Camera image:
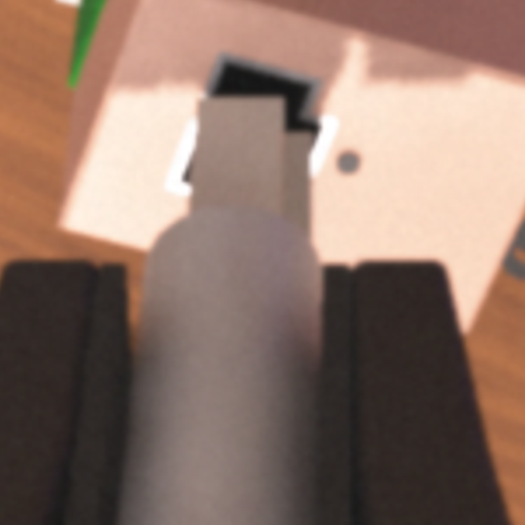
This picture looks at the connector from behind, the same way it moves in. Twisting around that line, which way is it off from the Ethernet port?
Counterclockwise.
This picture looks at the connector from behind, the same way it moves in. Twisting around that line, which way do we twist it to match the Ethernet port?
Clockwise.
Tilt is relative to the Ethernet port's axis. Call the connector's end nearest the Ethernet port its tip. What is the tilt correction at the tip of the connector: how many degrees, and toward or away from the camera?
2° away from the camera
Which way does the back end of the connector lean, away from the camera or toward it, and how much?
Away from the camera, 2 degrees.
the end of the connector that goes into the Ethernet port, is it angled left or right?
right
